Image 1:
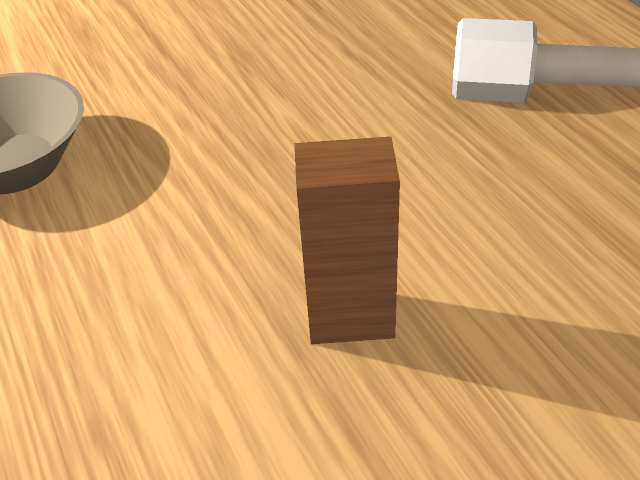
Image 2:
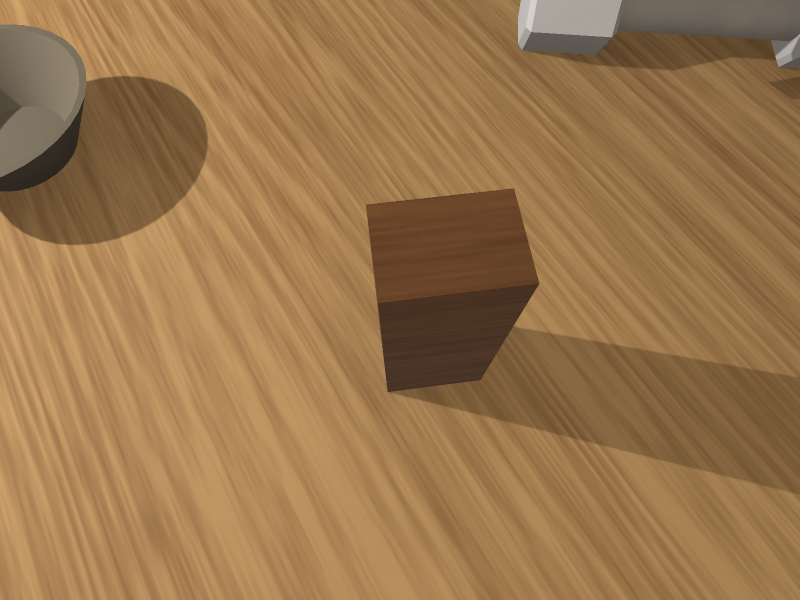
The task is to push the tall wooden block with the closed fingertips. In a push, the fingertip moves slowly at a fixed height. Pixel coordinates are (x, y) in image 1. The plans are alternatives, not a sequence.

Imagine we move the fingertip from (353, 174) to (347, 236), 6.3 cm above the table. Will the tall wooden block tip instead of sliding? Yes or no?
Yes

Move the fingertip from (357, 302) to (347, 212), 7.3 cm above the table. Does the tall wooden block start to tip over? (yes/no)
yes
